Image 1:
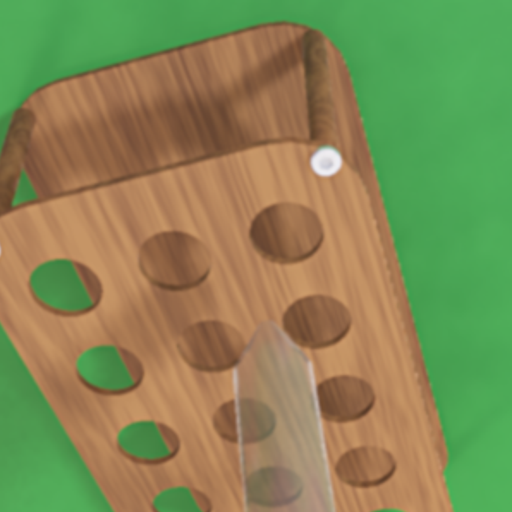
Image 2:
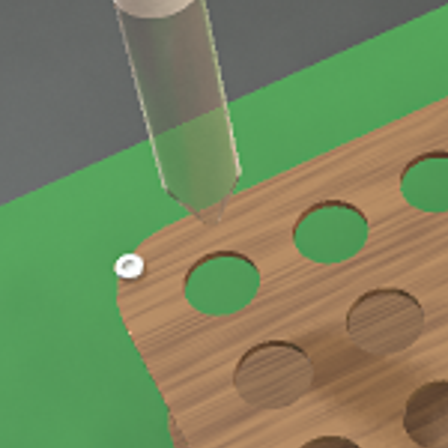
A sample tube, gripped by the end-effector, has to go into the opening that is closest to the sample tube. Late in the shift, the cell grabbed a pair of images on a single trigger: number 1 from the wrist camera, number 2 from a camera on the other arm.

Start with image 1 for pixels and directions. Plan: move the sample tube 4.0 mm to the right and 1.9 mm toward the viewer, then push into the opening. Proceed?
No. Tilt the sample tube's tail end 4° to the left and 2° toward the viewer, pivoting on its tip. Then make that move, and slide it straight in.
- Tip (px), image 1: (267, 327)
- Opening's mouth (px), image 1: (286, 234)
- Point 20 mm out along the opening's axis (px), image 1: (289, 299)
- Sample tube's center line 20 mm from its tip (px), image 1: (277, 410)
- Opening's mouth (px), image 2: (221, 282)
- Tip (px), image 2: (211, 218)
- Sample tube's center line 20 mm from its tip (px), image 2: (192, 139)
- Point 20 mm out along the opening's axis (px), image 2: (201, 219)
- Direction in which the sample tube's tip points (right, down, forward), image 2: [0.04, 0.54, 0.84]
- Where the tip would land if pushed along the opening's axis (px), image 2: (235, 298)
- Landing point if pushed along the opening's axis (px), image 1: (265, 243)
